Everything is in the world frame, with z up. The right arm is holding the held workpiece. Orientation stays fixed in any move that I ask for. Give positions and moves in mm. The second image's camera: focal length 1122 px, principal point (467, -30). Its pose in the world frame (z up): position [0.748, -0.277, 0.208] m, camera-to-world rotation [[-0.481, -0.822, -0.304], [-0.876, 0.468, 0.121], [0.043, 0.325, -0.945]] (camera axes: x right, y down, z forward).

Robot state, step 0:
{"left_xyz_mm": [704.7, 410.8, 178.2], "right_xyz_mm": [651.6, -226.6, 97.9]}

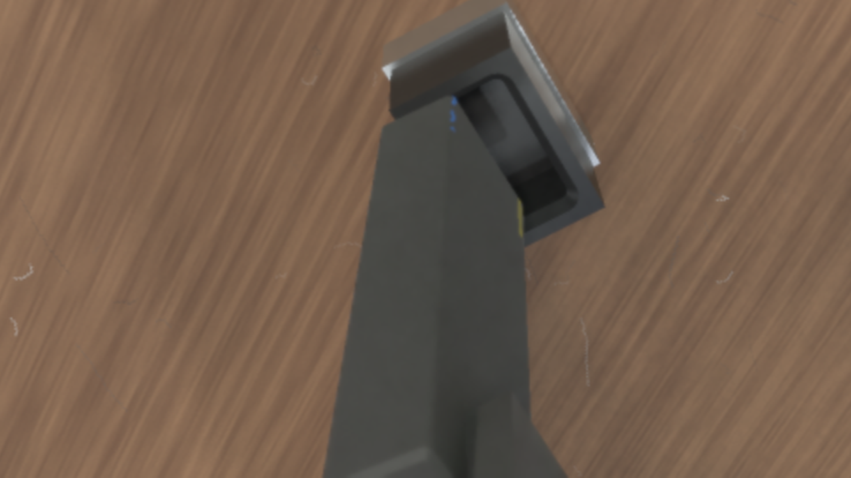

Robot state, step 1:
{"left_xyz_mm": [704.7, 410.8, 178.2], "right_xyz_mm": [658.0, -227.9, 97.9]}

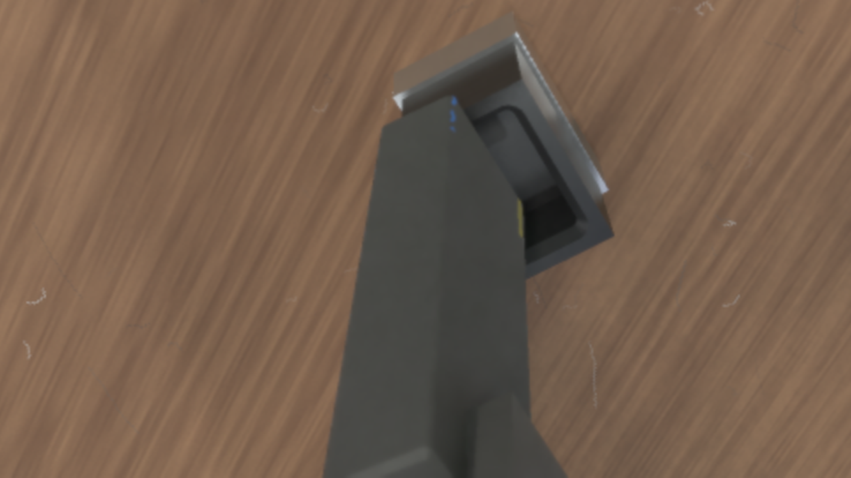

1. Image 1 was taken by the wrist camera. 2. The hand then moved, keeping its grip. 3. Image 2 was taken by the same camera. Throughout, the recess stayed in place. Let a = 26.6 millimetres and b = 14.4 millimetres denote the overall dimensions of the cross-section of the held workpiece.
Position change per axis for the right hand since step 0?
[6.4, -1.3, 0.0]
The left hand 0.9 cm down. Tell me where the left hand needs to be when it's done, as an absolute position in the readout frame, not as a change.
[704.7, 410.8, 169.2]
